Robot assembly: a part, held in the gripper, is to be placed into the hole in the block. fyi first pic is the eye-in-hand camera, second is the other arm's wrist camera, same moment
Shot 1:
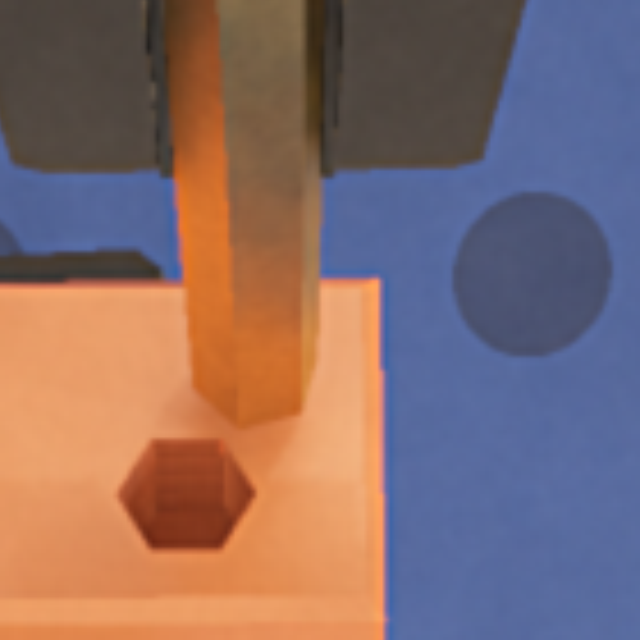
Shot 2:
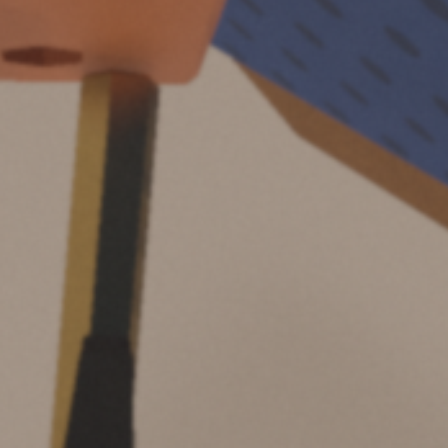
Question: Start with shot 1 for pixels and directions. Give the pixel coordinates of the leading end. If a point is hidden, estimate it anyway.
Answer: (255, 375)
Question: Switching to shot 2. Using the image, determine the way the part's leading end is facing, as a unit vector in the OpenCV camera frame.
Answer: [0.08, -1.00, 0.00]
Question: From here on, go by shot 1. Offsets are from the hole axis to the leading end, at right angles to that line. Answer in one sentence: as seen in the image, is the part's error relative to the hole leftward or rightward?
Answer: Its error is rightward.
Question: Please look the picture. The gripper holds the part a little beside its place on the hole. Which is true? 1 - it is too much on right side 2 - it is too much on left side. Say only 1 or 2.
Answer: 1
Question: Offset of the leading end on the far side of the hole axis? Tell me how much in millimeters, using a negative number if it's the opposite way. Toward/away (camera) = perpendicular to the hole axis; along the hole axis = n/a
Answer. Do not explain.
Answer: 6.8
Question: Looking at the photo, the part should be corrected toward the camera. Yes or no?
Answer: Yes
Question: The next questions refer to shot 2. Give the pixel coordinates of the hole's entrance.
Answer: (42, 56)
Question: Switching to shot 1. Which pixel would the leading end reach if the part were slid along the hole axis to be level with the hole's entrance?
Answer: (255, 383)
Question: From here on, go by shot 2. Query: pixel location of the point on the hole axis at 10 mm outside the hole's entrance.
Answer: (39, 172)
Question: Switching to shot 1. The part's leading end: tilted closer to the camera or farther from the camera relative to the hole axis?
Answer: farther
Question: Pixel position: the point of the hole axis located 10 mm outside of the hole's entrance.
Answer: (179, 405)
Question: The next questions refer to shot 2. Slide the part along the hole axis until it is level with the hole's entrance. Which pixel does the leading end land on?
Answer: (121, 68)
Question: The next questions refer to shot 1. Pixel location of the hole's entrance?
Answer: (186, 493)
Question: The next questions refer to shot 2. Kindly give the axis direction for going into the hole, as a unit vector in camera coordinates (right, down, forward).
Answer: [0.03, -1.00, -0.01]
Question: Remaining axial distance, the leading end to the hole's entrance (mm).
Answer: 0.8 mm
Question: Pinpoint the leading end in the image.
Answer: (121, 78)
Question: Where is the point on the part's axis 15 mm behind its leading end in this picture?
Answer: (107, 245)
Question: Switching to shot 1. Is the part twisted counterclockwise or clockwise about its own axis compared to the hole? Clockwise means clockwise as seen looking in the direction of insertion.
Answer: counterclockwise
